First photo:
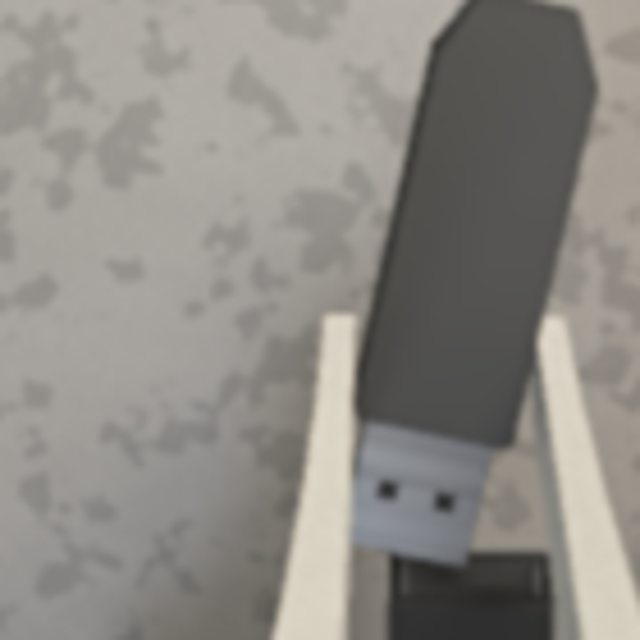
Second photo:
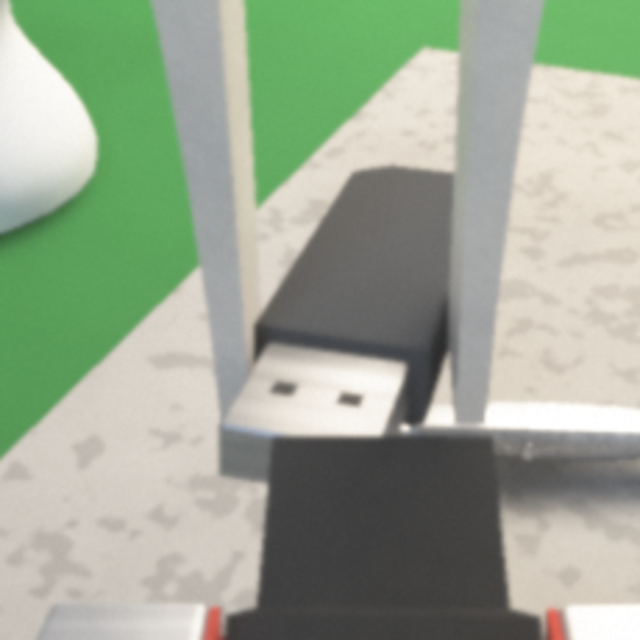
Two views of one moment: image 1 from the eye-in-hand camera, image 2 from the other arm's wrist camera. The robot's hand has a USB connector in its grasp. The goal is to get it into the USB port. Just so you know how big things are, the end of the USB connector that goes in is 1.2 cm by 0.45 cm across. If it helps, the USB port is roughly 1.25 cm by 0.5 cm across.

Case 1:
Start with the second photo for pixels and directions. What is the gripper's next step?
Tilt the USB connector's tail end 13° left and 14° toward the camera, pivoting on its tip. Move the USB connector 6.2 mm right and 2.1 mm toward the camera. Then guide it straight in.

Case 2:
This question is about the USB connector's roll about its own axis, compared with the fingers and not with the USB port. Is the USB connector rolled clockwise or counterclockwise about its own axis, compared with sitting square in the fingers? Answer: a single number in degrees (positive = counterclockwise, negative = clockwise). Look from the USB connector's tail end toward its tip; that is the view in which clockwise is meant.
2
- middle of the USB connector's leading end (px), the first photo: x=401, y=545
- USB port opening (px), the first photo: x=470, y=576
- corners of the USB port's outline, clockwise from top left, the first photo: x=401, y=557, x=536, y=558, x=540, y=595, x=401, y=595
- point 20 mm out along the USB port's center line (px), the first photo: x=473, y=389
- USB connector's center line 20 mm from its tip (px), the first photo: x=449, y=338
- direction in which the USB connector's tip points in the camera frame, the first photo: [-0.22, 0.97, 0.08]
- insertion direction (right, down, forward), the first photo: [0.00, 0.94, 0.33]
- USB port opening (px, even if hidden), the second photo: x=382, y=469
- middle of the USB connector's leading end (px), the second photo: x=295, y=465
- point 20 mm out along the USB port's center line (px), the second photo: x=381, y=274
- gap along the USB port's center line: 1.9 mm
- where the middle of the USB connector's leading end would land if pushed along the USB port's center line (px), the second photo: x=293, y=487
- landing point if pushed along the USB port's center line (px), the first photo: x=401, y=562

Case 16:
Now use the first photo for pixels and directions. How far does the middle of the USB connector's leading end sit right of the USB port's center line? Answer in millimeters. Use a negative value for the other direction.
-6.4

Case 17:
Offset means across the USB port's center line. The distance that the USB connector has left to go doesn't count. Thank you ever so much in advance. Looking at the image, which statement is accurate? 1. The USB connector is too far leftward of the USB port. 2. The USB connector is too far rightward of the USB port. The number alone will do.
1
